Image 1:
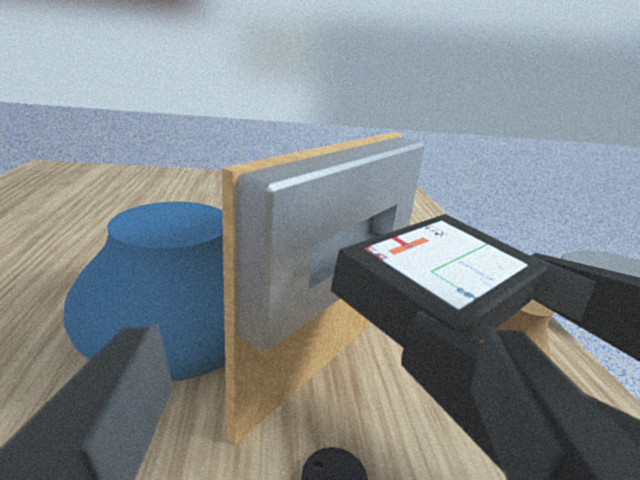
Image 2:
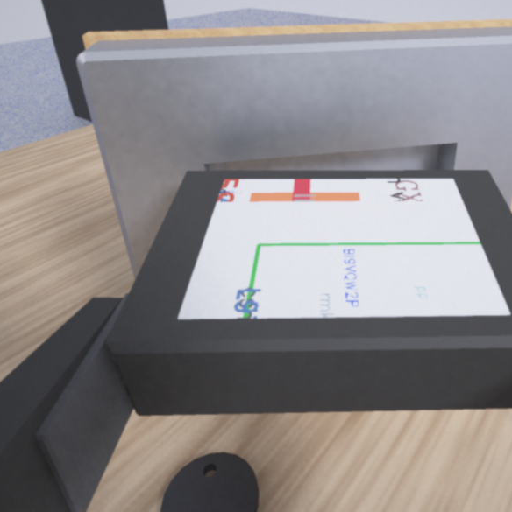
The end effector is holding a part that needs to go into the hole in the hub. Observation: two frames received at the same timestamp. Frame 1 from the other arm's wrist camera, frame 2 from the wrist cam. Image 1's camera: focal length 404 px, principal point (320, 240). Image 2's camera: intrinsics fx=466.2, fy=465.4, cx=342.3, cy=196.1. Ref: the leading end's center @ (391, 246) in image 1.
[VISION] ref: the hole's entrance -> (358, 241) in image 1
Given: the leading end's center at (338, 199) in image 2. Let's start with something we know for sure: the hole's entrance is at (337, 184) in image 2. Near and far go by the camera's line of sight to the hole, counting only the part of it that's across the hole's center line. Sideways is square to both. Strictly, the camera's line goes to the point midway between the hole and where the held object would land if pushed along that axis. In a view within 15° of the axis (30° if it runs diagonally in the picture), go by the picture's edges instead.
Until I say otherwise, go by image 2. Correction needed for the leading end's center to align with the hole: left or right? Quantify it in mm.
Right, 1.3 mm
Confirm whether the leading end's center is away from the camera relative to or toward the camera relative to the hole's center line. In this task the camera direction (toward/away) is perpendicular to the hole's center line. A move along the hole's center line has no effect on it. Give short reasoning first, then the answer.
Image 2: leading end at (338, 199), hole at (337, 184)
Image 1: leading end at (391, 246), hole at (358, 241)
Let g be the gap along the axis, d the offset away from image 2's camera, and s the offset to the right in image 2
s ≈ -1.3 mm
In image 2 it looks 3.4 mm out along the axis: 0.49 g + 0.87 d + 0.01 s = 3.4
In image 1 it looks 13.4 mm out along the axis: 0.9 g + 0.33 d + 0.29 s = 13.4
Solving: g = 17.5 mm, d = -5.9 mm
Final answer: Toward
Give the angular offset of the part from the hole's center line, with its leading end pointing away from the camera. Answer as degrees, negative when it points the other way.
-1
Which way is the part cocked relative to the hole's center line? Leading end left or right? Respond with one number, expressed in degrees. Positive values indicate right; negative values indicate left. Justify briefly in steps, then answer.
Leading end at (338, 199)
30 mm back along its center line: (342, 293)
If it were straight, that would be at (373, 279)
The difference has a component of 34.1 px left
At about 5.54 px/mm, that's 34.1 / 5.54 = 6.2 mm
Its tail end leans asin(6.2 / 30) = 12° that way, so its leading end points right
Final answer: +12
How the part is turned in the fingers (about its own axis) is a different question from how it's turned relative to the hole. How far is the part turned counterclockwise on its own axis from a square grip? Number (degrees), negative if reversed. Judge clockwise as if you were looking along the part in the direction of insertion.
-1
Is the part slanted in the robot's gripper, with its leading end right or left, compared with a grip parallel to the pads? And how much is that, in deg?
Left, 2 degrees
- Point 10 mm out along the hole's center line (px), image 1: (377, 249)
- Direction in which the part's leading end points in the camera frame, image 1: [-0.66, -0.46, 0.60]
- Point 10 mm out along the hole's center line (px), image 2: (345, 202)
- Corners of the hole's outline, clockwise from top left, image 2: (203, 163), (457, 142), (449, 201), (213, 227)
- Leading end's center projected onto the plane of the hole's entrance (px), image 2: (325, 168)
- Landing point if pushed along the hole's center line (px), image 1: (355, 233)
